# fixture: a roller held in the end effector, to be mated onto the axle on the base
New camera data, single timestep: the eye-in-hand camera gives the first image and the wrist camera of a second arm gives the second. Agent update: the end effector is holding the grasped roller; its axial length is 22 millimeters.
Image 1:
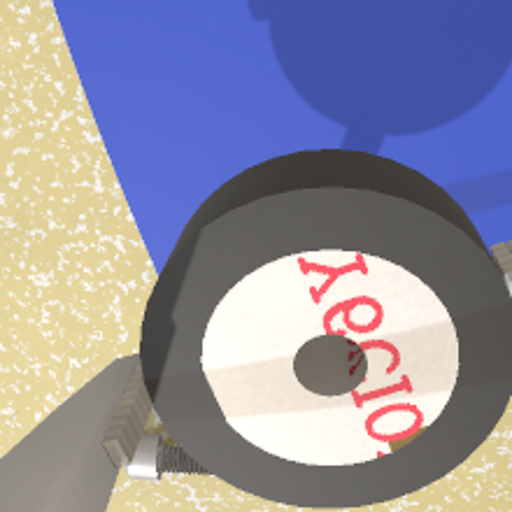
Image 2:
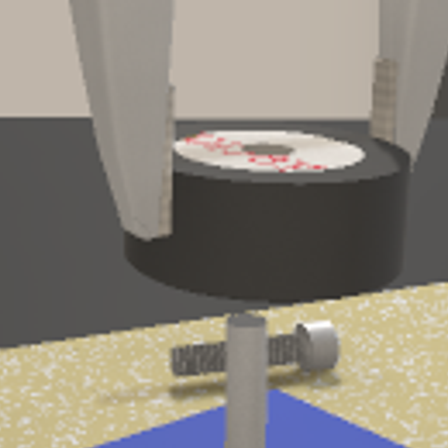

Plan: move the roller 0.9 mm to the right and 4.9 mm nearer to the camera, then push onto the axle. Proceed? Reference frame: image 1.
No. That move goes the wrong way. Move the roller 0.9 mm to the right and 4.9 mm further from the camera. Then push it straight on.
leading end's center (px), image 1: (329,302)
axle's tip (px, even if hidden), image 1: (334,293)
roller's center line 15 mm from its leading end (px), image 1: (330,344)
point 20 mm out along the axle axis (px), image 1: (339,344)
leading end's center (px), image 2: (262,258)
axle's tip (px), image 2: (246,320)
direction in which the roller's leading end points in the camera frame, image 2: [-0.03, 0.98, 0.21]
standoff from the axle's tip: 14.0 mm
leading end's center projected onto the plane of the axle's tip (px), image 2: (262,327)
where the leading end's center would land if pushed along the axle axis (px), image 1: (326,270)
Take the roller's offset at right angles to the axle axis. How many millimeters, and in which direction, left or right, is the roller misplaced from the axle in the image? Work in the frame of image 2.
3.1 mm, right
